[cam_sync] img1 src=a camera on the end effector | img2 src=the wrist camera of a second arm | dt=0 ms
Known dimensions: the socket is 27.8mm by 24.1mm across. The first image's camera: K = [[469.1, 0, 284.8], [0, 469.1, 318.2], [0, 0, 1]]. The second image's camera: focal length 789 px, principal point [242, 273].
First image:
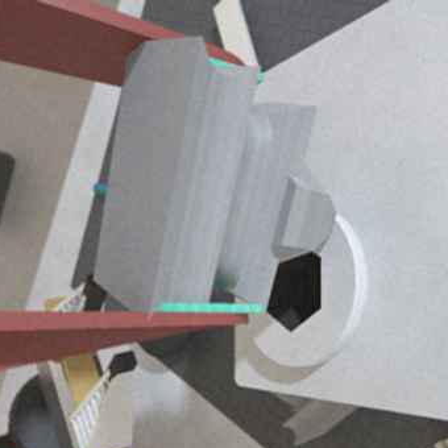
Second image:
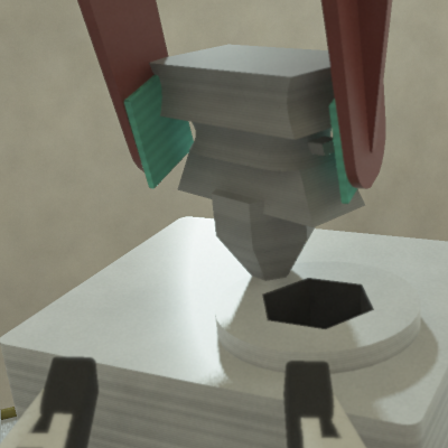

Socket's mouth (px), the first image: [290, 285]
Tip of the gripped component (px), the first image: [321, 220]
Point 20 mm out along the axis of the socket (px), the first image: [238, 281]
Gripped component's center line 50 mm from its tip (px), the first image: [161, 184]
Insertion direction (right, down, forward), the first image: [0.72, 0.00, 0.69]
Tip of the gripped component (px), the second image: [271, 272]
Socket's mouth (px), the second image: [316, 301]
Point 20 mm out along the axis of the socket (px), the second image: [312, 223]
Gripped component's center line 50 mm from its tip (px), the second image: [256, 79]
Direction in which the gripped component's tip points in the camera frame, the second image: [0.08, 0.91, 0.40]
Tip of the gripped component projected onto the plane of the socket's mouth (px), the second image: [271, 272]
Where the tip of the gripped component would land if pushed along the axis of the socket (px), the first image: [322, 220]

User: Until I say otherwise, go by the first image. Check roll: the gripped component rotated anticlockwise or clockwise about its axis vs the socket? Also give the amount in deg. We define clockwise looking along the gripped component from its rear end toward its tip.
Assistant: Clockwise, 21 deg

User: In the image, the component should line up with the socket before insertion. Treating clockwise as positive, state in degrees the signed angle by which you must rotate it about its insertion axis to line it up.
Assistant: -21°

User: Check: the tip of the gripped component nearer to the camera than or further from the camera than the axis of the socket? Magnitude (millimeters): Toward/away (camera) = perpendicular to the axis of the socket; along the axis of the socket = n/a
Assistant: Nearer, 9 mm

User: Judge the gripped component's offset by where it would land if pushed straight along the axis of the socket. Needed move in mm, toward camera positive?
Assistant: -9 mm

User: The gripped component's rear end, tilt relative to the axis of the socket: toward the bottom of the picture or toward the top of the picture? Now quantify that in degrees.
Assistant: 0 deg

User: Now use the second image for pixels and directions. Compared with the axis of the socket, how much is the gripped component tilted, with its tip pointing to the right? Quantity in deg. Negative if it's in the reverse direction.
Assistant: 0
